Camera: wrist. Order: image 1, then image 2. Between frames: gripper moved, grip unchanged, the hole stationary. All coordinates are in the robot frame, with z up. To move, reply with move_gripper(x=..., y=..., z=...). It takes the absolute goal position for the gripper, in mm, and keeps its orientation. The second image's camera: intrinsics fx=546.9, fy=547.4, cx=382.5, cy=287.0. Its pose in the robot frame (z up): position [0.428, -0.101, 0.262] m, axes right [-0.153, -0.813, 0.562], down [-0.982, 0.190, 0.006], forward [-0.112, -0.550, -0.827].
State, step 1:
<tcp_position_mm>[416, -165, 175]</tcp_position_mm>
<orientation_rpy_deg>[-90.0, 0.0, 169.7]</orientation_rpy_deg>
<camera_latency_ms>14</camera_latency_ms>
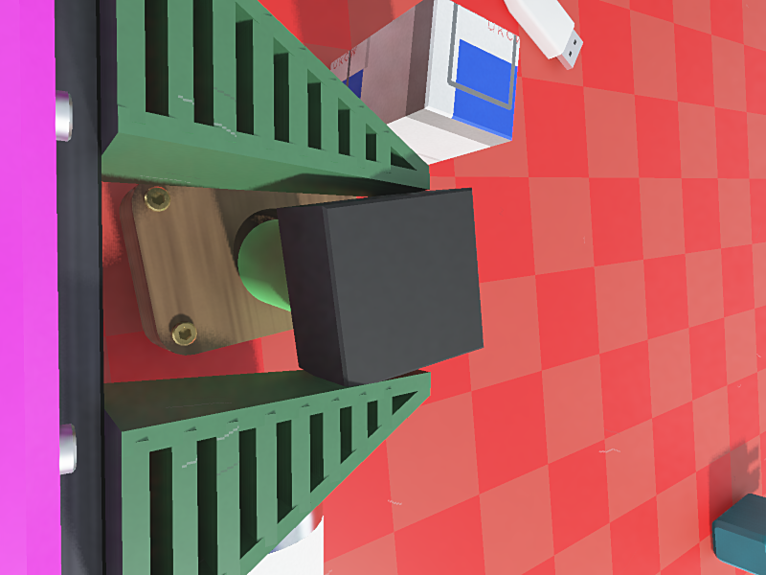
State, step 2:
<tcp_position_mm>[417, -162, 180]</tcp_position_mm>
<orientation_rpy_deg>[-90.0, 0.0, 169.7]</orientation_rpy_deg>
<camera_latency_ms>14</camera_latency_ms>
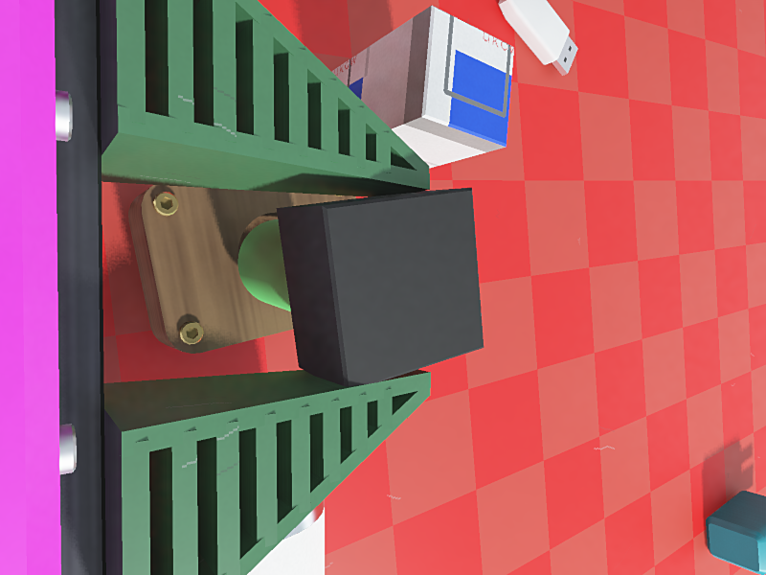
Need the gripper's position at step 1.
[416, -165, 175]
